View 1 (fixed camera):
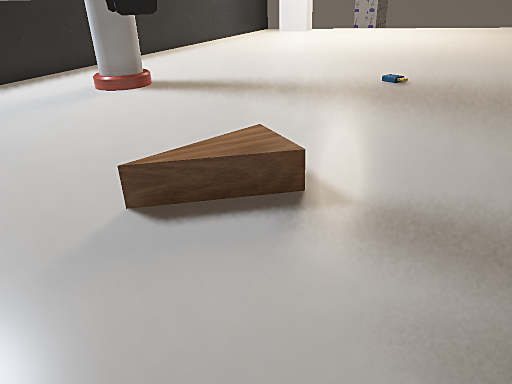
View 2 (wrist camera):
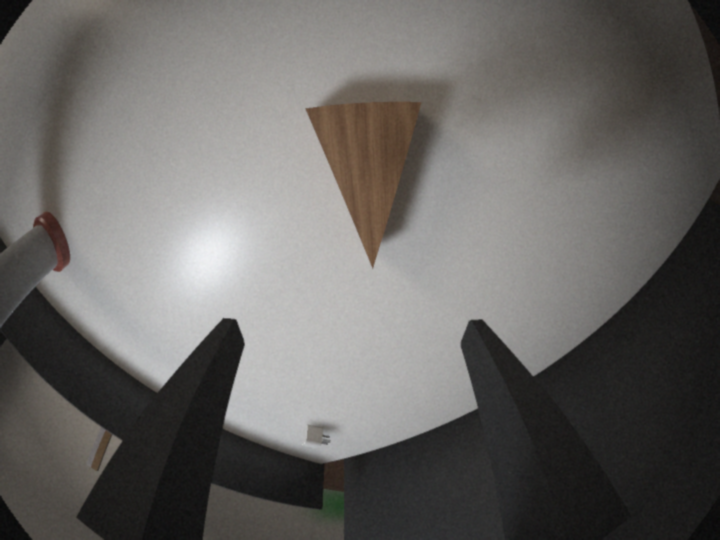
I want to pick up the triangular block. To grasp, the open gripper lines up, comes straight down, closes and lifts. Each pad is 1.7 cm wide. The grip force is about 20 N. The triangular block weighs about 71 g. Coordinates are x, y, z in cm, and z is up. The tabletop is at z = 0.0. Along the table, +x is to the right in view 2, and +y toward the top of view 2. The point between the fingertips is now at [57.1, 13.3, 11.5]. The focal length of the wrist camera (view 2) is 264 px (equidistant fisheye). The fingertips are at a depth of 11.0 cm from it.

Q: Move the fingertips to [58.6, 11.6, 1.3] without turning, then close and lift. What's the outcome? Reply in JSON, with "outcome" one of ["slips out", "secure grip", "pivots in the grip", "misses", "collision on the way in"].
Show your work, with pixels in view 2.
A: Open fingertips: [308, 252] and [434, 253]
Their height above the table: 1.3 cm
Way in: clear.
The fingers overlap it by 1.8 cm from their tips.
Width at the pads: 0.8 cm
Once gripped, the pads press on it about 15° from head-on.
Weight: about 71 g
Center of mass: [366, 160], 6.9 cm horizontally from the middle of where it's gripped
The pads can hold that.
Answer: {"outcome": "secure grip"}
